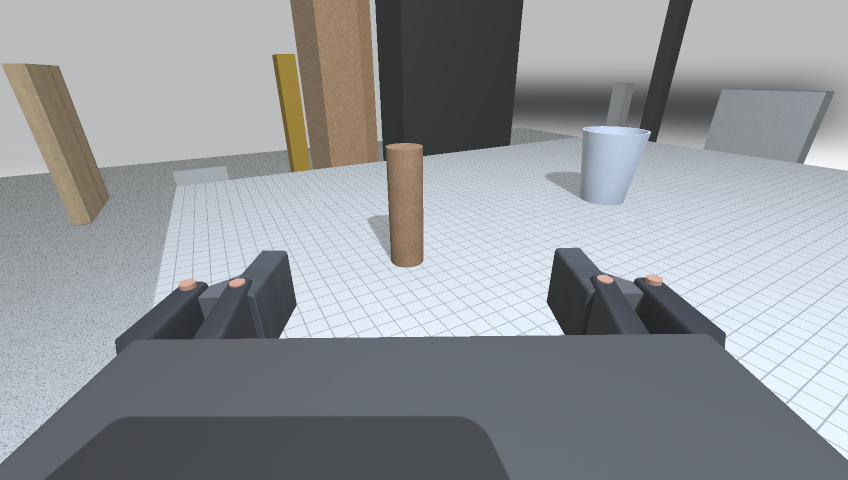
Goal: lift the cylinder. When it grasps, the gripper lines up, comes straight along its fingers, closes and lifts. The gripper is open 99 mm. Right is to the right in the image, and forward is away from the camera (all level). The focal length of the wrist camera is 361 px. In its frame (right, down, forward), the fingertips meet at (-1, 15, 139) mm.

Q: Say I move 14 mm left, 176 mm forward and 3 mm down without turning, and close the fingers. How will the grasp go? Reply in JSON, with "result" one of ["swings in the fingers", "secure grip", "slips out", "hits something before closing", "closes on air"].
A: {"result": "closes on air"}
